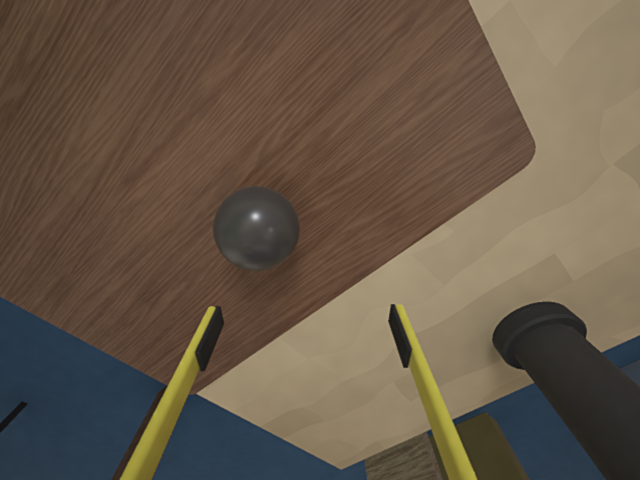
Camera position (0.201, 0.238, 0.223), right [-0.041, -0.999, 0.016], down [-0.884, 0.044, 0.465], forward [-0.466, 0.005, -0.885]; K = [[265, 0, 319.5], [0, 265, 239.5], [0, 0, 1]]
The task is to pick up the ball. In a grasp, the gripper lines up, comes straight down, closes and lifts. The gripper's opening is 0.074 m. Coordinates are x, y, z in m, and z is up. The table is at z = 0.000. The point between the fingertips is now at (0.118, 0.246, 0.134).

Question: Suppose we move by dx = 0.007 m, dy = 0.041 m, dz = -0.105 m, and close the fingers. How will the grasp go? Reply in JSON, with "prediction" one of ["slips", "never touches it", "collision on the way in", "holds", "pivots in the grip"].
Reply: {"prediction": "holds"}
